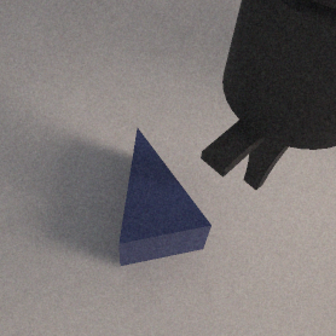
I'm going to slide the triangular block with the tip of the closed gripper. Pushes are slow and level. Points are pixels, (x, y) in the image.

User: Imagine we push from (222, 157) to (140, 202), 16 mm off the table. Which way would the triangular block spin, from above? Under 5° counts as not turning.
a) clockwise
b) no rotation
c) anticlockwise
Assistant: c
